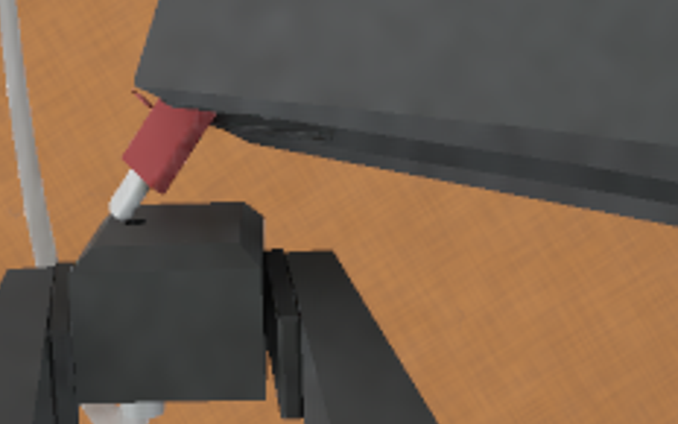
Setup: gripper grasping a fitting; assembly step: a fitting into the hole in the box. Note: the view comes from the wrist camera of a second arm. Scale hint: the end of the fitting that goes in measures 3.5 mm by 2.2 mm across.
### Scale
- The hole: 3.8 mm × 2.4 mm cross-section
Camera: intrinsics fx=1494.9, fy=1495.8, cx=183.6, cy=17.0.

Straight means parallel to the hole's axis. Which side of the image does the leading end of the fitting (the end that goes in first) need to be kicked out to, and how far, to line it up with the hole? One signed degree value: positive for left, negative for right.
-35°
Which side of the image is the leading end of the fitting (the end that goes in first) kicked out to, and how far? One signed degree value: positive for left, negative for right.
35°
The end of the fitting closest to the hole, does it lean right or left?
It leans left.
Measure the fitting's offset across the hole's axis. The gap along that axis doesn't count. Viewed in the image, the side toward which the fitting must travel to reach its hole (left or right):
Right
